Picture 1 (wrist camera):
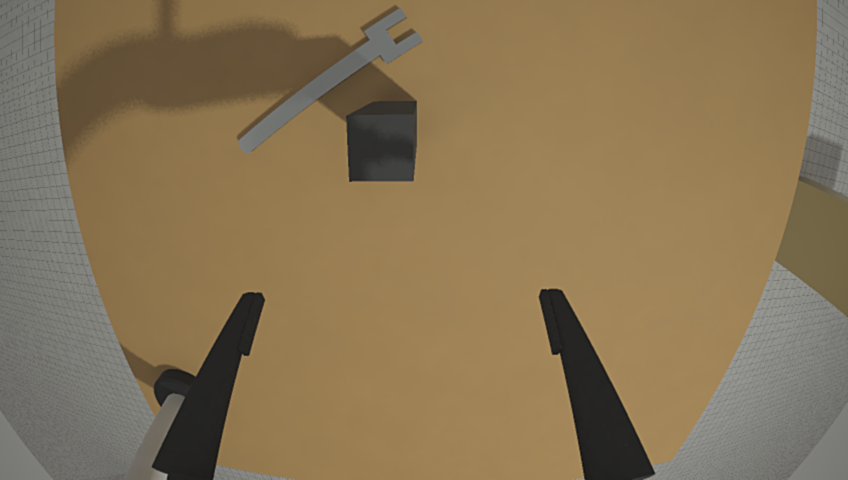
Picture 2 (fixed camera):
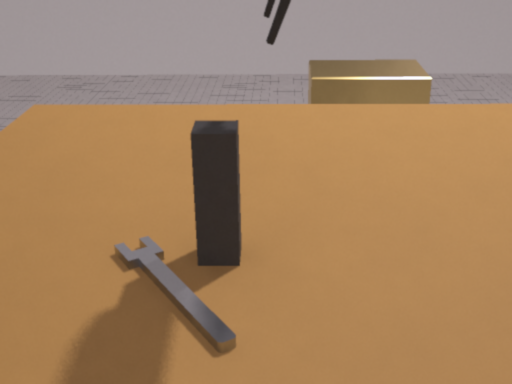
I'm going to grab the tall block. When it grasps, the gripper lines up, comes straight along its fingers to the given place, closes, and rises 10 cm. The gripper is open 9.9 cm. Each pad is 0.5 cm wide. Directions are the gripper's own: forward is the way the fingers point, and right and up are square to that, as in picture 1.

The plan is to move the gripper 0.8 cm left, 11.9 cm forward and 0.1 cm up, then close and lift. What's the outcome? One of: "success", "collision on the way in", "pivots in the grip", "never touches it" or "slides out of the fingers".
success

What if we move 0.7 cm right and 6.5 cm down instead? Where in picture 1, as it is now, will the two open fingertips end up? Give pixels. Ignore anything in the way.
(321, 377) and (525, 374)

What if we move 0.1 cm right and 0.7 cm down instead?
(271, 306) and (537, 303)

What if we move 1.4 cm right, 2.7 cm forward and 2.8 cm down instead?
(326, 286) and (544, 282)

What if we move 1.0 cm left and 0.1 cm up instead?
(239, 292) and (512, 291)

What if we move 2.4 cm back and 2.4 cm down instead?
(270, 383) and (537, 383)

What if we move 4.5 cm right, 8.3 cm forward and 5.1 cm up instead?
(389, 68) and (604, 75)

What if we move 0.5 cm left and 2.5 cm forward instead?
(269, 246) and (514, 242)

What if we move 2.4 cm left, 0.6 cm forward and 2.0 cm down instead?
(233, 312) and (468, 314)
